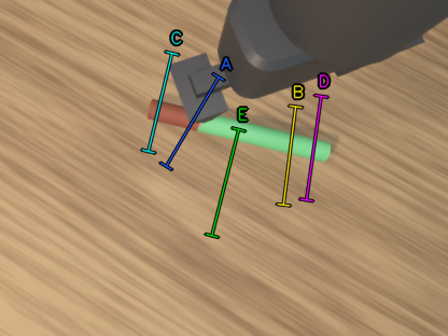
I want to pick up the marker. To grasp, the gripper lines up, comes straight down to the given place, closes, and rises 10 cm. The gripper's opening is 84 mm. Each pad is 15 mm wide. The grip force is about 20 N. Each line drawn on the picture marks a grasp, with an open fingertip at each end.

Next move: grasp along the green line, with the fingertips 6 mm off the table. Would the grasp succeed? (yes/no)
no
